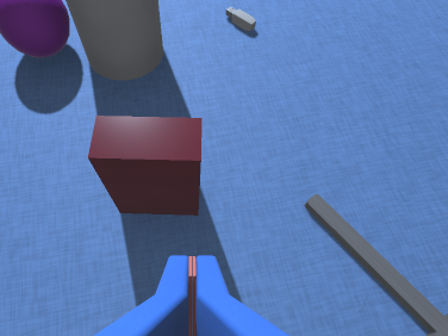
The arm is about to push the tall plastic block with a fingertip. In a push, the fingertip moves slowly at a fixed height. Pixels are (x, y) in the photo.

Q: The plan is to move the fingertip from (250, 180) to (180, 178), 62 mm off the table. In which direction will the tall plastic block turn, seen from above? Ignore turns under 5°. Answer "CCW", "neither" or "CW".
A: CW
